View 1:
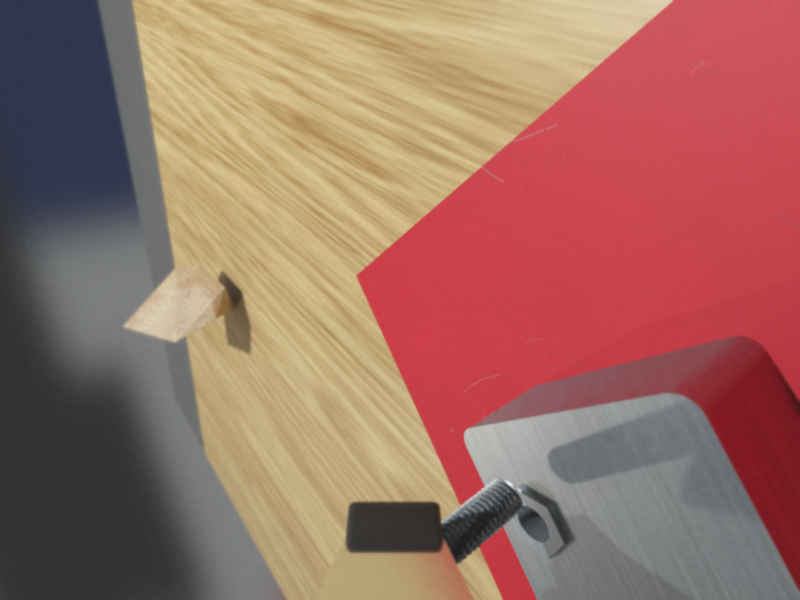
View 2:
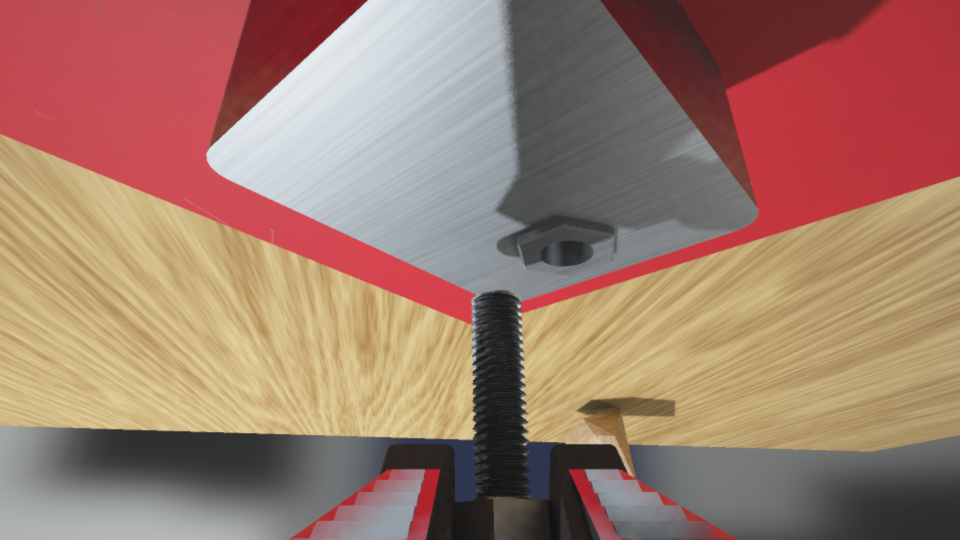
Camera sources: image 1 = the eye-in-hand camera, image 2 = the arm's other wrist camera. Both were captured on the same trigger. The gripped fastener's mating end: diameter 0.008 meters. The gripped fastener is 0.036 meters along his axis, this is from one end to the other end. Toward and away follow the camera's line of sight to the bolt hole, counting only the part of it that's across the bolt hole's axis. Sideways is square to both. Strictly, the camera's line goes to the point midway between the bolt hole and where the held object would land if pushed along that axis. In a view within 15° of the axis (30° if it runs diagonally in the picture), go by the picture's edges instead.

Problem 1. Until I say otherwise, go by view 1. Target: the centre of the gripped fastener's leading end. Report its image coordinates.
(508, 494)
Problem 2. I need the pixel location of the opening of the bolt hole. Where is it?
(532, 524)
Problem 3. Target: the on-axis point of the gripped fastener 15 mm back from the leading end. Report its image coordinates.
(458, 535)
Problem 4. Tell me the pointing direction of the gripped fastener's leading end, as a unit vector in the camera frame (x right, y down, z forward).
[0.77, -0.29, 0.56]
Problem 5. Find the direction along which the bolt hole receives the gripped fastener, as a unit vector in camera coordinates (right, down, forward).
[0.77, -0.28, 0.57]
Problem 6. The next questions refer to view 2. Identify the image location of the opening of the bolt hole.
(566, 254)
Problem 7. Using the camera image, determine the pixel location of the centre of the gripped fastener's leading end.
(496, 298)
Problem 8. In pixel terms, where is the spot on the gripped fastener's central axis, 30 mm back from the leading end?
(503, 507)
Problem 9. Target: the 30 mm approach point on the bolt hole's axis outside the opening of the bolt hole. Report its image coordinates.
(583, 454)
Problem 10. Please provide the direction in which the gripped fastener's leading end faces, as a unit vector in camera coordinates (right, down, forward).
[-0.02, -0.89, 0.45]
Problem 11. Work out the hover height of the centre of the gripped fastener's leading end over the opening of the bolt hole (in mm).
6.2 mm
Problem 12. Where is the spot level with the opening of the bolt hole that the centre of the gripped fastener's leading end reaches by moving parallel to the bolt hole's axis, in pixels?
(495, 263)
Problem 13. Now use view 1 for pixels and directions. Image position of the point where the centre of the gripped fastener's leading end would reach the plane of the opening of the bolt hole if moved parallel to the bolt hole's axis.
(527, 479)
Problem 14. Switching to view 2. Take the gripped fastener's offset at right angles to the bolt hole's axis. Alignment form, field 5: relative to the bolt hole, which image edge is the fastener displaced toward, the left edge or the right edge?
Left edge
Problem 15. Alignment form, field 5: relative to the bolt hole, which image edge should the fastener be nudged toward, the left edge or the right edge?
Right edge
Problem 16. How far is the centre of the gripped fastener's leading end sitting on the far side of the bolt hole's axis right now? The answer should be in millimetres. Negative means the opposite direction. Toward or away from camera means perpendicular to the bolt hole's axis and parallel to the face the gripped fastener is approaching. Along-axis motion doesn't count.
2.0
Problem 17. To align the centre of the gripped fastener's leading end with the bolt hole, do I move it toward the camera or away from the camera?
Toward
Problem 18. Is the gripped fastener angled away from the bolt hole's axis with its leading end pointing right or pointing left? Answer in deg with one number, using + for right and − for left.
-1
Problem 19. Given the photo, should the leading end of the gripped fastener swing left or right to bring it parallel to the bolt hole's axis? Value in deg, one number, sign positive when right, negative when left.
1
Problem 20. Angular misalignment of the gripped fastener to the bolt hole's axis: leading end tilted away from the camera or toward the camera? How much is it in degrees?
0°
